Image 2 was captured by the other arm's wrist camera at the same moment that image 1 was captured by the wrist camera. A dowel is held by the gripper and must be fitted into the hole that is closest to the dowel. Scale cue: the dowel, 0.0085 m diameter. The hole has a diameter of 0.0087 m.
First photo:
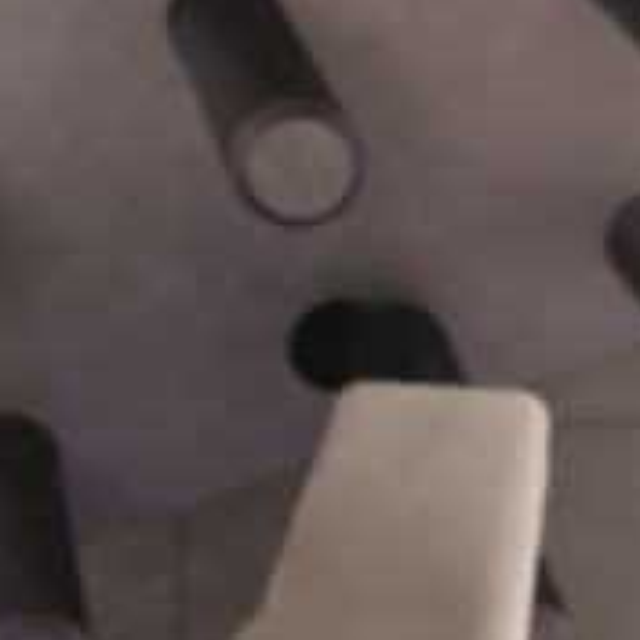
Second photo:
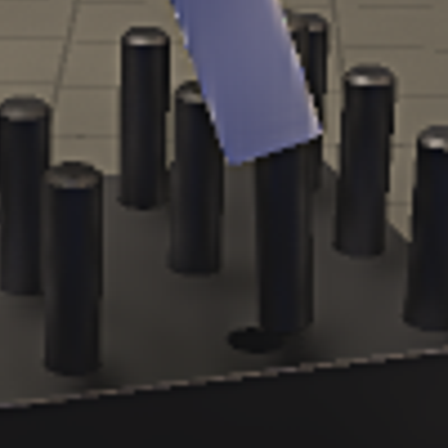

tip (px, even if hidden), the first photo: (397, 344)
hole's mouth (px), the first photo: (338, 346)
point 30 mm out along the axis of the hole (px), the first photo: (422, 527)
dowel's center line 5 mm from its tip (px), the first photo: (406, 370)
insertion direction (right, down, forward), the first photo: [-0.36, -0.54, 0.76]
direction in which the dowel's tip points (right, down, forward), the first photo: [-0.30, -0.53, 0.79]
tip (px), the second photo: (285, 326)
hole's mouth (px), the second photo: (255, 340)
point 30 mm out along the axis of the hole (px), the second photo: (264, 153)
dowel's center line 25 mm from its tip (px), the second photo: (282, 170)
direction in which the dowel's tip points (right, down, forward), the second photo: [0.07, 0.91, 0.42]
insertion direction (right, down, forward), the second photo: [0.00, 0.90, 0.43]
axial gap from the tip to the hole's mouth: 2 mm
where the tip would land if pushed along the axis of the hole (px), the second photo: (284, 338)
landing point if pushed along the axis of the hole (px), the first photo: (391, 333)
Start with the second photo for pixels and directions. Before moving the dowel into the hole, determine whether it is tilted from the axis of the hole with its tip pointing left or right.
right
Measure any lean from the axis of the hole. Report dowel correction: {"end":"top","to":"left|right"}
{"end":"top","to":"right"}
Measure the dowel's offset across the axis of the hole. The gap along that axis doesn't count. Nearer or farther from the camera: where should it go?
nearer
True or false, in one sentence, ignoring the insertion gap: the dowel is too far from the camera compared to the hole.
True, it is too far from the camera.
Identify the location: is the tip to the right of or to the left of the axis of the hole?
right
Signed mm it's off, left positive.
-4 mm
